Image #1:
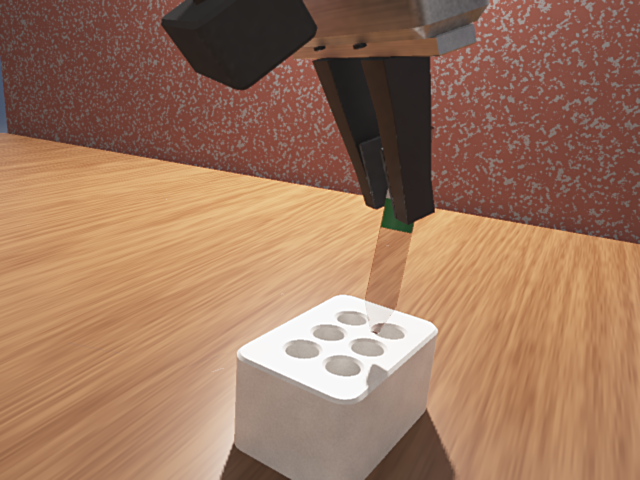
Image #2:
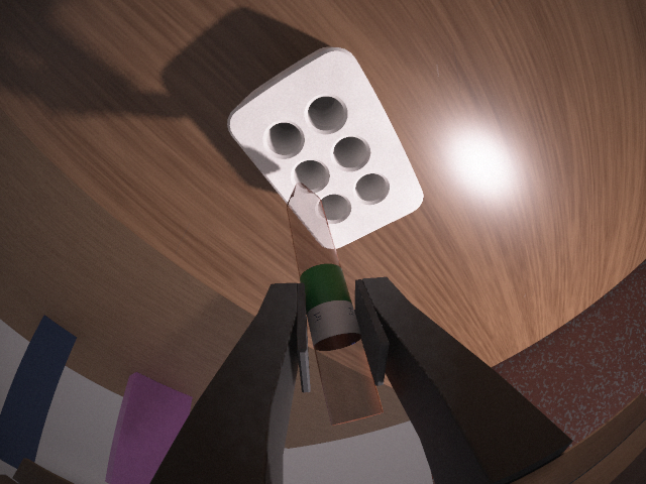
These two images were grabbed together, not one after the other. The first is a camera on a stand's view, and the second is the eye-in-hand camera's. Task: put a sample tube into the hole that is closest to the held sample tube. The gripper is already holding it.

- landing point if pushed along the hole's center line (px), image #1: (371, 352)
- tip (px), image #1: (374, 332)
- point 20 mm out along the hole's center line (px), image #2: (311, 198)
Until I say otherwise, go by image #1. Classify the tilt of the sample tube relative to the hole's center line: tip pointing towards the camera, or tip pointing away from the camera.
towards
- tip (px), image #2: (299, 185)
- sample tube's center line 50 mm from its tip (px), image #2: (323, 285)
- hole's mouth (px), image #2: (310, 176)
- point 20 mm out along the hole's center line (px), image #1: (372, 307)
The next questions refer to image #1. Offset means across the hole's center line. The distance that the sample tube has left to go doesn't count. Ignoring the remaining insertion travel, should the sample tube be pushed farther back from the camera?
Yes.
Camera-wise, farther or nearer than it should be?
Nearer
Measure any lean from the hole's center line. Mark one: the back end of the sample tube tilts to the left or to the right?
right
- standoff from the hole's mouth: 9.9 mm
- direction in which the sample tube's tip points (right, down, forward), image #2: [-0.21, -0.77, 0.61]
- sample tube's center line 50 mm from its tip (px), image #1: (397, 222)
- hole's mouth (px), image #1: (367, 347)
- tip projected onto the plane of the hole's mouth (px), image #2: (299, 175)
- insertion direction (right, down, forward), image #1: [-0.07, 0.95, 0.30]
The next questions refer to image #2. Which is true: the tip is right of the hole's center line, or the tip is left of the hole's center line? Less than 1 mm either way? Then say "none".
left
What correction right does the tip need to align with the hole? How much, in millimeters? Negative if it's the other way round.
4.9
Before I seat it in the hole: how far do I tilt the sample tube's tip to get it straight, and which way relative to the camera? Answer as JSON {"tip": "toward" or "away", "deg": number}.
{"tip": "away", "deg": 12.2}
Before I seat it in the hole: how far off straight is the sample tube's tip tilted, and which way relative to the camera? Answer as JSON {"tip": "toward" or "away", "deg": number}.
{"tip": "toward", "deg": 12.2}
